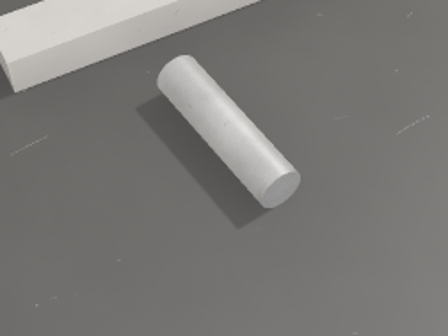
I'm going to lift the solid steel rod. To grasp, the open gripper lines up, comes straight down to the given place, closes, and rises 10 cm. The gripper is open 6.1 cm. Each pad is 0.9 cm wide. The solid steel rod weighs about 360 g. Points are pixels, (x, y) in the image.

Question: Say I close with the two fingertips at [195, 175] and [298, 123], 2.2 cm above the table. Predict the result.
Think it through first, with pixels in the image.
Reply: Way in: clear.
The fingers overlap it by 0.2 cm from their tips.
They meet a corner or a slope.
That's too steep for friction to hold.
Answer: It slips out of the fingers as they lift.
